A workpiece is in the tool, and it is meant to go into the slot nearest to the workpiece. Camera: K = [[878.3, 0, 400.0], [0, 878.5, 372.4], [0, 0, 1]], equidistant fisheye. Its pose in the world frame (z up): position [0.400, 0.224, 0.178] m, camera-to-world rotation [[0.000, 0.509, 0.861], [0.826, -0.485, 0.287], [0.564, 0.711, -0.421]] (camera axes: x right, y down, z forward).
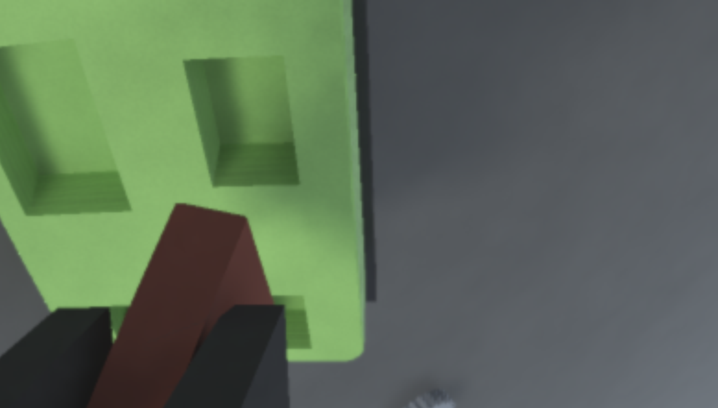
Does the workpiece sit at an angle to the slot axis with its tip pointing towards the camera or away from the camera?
towards
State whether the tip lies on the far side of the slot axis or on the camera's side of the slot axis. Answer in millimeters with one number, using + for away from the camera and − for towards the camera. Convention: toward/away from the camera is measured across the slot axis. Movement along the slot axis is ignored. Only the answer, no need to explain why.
-2.2
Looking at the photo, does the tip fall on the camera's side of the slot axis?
yes
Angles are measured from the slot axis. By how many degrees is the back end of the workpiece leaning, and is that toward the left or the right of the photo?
13°, toward the left.
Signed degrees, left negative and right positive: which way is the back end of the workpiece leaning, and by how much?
-13°
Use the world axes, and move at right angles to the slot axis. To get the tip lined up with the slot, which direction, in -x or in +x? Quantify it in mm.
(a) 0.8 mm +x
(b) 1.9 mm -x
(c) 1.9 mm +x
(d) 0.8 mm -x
c
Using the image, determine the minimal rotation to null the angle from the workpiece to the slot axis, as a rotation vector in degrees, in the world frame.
[-16, -7, -4]
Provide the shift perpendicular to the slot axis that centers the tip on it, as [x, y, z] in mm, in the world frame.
[1.9, -1.2, -0.8]
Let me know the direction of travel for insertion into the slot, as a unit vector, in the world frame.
[0.00, 0.56, -0.83]
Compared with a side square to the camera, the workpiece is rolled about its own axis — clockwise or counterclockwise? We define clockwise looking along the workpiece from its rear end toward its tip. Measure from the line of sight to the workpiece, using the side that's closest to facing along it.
counterclockwise
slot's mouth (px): [244, 126]
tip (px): [229, 252]
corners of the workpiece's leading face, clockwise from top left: [183, 203], [245, 215], [270, 295], [217, 283]
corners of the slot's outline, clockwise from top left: [182, 60], [283, 55], [299, 185], [212, 187]
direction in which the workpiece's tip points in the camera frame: [0.27, -0.89, 0.37]
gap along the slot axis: 33.8 mm
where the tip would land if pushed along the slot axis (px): [250, 118]
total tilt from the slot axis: 17°
